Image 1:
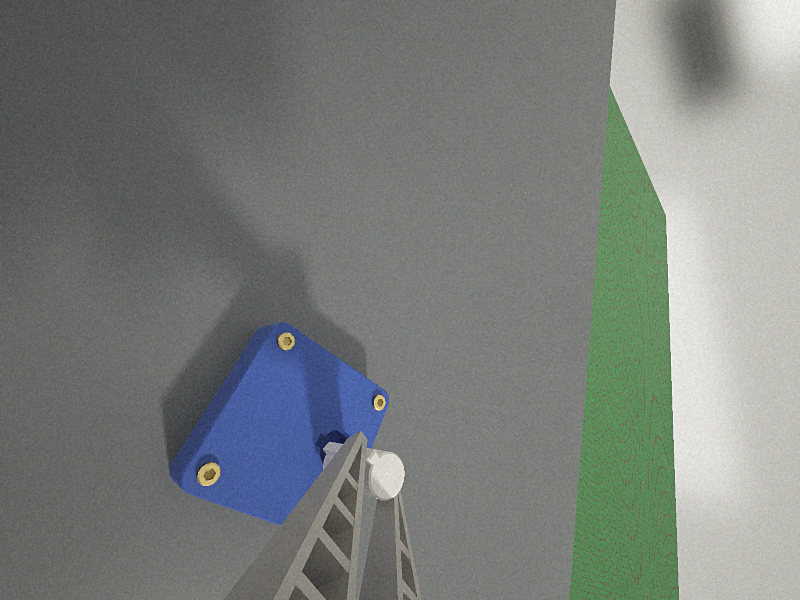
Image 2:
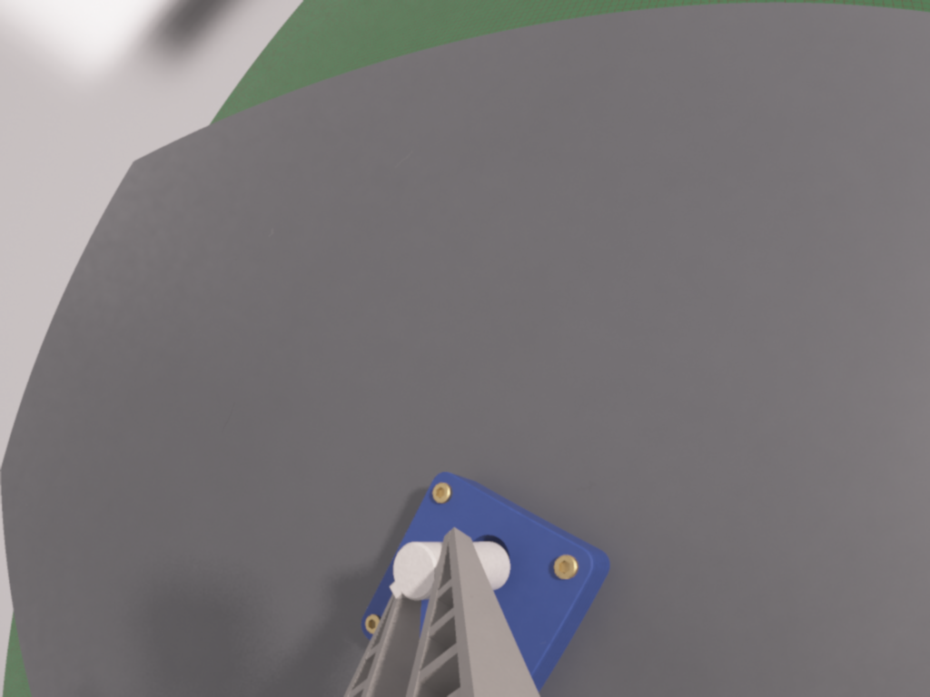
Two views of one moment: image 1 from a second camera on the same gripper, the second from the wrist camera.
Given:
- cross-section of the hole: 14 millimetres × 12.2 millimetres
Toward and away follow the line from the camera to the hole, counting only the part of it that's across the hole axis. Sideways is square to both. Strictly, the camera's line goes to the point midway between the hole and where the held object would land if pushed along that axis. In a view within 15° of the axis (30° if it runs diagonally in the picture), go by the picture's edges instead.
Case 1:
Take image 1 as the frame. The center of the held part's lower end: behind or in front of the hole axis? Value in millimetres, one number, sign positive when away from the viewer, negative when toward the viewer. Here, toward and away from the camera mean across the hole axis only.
-0.4
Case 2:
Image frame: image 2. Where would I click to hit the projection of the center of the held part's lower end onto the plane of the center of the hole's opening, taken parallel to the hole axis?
[498, 566]
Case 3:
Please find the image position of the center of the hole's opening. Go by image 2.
[486, 559]
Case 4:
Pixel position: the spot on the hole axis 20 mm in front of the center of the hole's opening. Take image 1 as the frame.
[375, 459]
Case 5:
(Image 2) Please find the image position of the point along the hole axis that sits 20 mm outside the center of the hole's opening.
[437, 554]
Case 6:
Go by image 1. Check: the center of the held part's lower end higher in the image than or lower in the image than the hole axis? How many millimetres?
3.7 mm lower
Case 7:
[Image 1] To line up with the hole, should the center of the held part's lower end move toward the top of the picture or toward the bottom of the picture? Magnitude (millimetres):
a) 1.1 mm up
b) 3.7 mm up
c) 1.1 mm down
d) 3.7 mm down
b
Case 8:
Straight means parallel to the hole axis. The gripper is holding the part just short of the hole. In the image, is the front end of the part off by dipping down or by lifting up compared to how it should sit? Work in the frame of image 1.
down
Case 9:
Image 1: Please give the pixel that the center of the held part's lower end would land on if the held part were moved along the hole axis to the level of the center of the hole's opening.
[331, 460]
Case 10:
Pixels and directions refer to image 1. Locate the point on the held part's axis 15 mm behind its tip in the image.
[365, 470]
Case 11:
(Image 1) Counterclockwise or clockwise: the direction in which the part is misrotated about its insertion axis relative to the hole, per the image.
clockwise
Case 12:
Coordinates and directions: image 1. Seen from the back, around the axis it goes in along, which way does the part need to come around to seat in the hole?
Counterclockwise
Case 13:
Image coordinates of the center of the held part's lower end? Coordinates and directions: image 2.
[489, 566]
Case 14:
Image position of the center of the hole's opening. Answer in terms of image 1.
[336, 449]
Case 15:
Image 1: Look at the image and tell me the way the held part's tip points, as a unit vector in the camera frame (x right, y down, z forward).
[-0.61, 0.21, 0.77]
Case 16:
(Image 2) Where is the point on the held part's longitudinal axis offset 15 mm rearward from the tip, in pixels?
[448, 569]
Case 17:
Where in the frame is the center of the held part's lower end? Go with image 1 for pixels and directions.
[339, 463]
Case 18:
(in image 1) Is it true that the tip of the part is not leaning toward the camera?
Yes
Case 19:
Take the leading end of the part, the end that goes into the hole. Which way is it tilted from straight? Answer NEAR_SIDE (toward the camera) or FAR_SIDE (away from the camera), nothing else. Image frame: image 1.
FAR_SIDE
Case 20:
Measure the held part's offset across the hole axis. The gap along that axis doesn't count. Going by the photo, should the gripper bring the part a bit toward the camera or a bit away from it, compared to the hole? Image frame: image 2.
A bit away from the camera, 3.4 mm.
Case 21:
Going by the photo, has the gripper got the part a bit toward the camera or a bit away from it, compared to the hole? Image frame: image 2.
A bit toward the camera, 3.4 mm.
